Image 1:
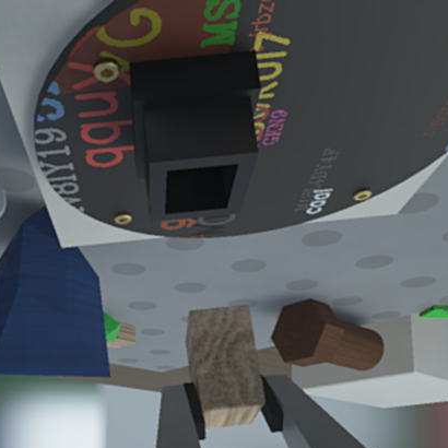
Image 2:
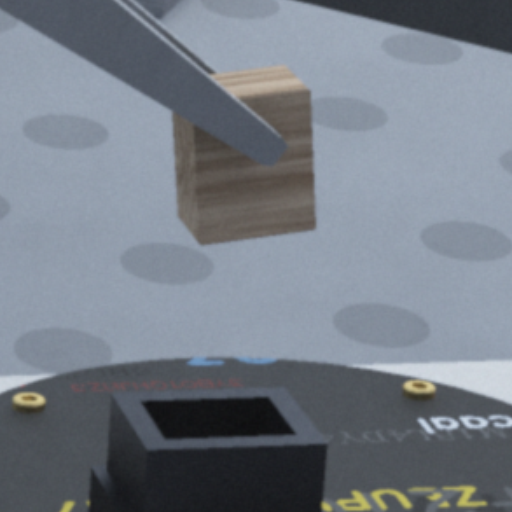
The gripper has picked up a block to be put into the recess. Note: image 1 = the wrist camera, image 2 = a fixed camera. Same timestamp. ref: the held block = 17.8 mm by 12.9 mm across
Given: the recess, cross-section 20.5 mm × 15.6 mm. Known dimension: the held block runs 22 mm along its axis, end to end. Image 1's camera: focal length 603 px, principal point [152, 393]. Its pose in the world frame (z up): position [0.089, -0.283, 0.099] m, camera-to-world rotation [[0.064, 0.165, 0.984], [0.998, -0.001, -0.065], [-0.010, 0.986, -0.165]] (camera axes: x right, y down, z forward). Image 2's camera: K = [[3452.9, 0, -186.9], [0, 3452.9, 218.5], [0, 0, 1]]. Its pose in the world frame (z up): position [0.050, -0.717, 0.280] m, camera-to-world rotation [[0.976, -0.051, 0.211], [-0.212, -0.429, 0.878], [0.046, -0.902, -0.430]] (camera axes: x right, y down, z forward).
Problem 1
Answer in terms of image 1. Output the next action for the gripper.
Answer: Tilt the block's rear end 6° to the far side, pivoting on its leading end. Move the block 2 mm to the near side. Then guide it straight in.
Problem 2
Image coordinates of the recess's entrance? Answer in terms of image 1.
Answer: [199, 190]
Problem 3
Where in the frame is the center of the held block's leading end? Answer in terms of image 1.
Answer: [214, 323]
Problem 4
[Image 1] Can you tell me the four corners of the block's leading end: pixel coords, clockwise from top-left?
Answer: [188, 310], [248, 303], [238, 334], [185, 340]
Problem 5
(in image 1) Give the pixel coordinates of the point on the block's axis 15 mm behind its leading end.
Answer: [224, 386]
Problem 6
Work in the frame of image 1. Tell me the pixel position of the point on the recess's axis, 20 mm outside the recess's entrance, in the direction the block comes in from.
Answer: [209, 273]
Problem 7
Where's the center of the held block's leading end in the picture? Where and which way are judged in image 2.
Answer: [246, 224]
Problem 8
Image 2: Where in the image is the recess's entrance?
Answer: [217, 417]
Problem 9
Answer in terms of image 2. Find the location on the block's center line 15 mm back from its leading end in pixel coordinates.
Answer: [241, 129]
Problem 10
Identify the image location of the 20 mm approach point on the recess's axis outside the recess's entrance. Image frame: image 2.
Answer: [226, 294]
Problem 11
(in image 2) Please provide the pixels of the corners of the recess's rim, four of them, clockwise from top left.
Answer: [139, 400], [268, 396], [297, 435], [164, 439]
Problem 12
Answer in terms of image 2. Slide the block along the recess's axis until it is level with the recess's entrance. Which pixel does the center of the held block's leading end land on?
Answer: [232, 417]
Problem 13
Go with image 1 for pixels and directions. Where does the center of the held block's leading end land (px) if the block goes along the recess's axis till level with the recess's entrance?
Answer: [198, 195]
